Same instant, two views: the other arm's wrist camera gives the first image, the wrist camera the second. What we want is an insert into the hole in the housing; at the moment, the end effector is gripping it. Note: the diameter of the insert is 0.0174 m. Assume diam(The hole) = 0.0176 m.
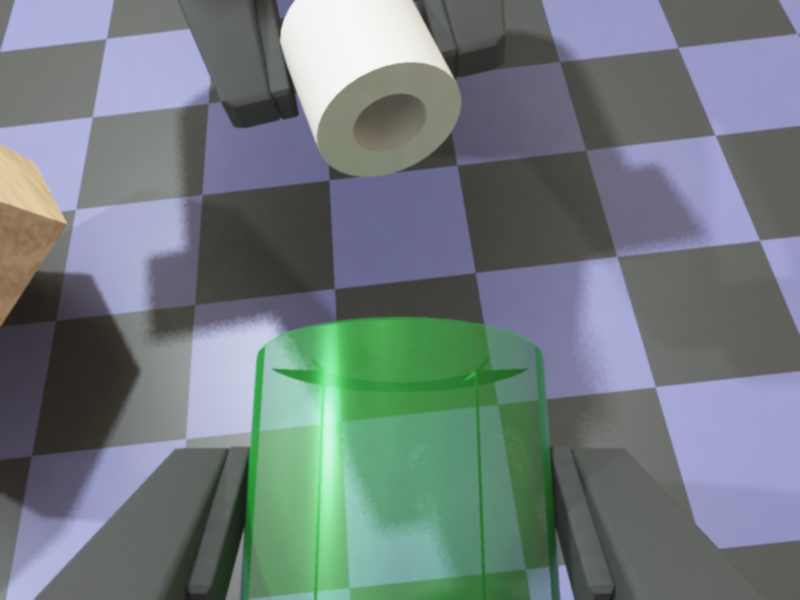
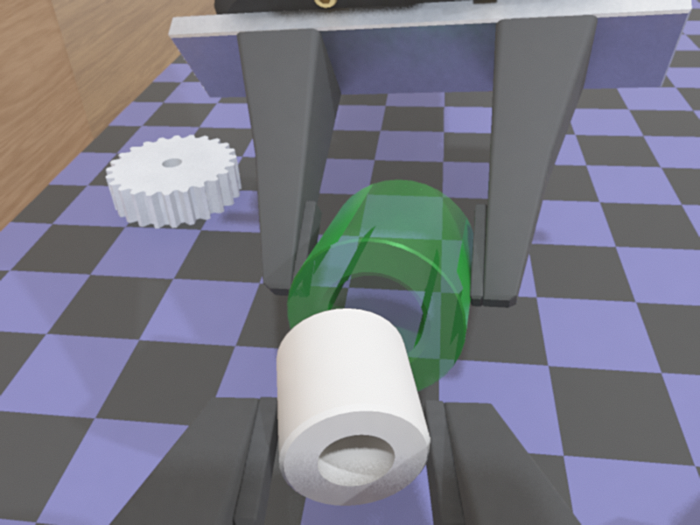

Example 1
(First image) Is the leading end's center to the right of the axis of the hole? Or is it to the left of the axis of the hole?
Left

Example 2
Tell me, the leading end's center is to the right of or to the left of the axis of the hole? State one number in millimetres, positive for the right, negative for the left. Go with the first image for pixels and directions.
-1

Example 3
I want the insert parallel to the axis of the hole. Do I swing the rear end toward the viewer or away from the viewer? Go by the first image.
Toward

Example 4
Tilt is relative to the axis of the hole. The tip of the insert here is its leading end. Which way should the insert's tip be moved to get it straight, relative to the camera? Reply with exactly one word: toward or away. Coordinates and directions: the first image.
away

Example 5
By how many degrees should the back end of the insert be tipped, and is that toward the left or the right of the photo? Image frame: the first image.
19°, toward the right.

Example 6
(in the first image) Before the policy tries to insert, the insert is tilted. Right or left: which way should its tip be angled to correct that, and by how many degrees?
Left, 19 degrees

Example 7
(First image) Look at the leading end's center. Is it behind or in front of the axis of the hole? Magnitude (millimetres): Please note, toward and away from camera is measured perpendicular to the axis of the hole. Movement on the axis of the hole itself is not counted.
In front, 9 mm
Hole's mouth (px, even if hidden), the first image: (399, 361)
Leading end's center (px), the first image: (390, 123)
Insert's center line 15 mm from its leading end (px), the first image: (351, 38)
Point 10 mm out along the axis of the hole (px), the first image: (399, 280)
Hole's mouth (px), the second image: (373, 323)
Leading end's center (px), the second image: (341, 359)
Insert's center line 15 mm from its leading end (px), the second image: (354, 448)
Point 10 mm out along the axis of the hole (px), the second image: (361, 354)
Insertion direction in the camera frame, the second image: [0.23, -0.43, 0.87]
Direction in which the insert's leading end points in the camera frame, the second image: [-0.11, -0.56, 0.82]
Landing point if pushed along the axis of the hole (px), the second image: (377, 275)
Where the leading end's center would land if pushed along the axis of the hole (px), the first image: (389, 336)

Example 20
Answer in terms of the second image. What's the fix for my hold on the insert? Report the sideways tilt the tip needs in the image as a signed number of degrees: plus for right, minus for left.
21°

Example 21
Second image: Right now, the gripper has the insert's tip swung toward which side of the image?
Left

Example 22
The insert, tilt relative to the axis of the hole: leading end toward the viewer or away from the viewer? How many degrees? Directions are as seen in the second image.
Toward, 2 degrees

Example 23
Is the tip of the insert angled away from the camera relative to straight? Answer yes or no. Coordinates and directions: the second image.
no
